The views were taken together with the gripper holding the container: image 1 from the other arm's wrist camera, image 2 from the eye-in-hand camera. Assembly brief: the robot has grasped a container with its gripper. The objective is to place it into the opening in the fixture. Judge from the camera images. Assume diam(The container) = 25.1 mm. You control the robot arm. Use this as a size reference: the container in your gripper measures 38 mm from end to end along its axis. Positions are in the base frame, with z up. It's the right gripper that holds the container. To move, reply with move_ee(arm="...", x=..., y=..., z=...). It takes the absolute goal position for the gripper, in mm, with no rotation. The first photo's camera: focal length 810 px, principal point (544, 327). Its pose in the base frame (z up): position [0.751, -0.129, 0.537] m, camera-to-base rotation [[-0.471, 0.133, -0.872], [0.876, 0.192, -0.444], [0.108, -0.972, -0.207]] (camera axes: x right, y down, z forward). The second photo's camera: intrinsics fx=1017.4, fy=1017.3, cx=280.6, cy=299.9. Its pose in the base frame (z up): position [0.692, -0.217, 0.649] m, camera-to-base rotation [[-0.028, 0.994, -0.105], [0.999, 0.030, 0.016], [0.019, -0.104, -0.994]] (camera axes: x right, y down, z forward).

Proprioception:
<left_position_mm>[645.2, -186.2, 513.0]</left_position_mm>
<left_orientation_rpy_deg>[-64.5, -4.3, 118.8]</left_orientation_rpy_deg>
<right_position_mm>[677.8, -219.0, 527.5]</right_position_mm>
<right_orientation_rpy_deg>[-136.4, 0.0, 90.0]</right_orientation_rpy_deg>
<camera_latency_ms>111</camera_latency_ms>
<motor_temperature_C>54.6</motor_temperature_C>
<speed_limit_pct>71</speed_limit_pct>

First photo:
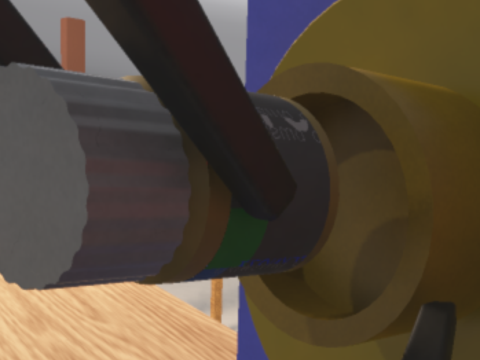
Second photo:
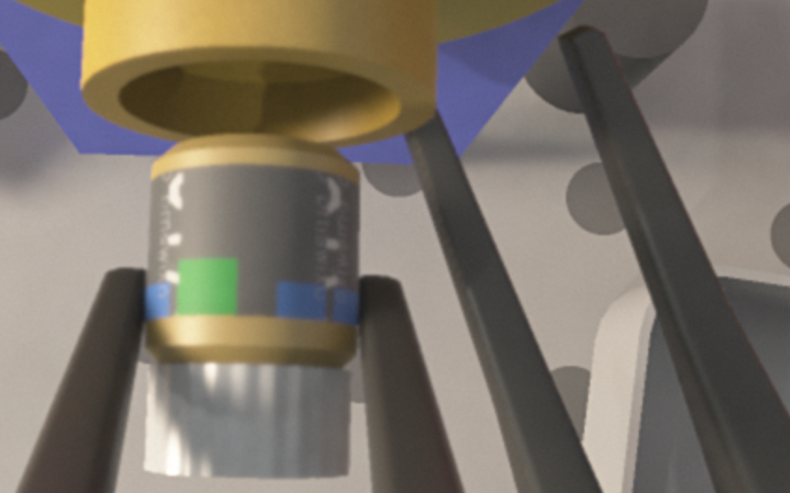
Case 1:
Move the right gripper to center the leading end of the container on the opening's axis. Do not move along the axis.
move_ee(arm="right", x=677.8, y=-218.9, z=524.1)
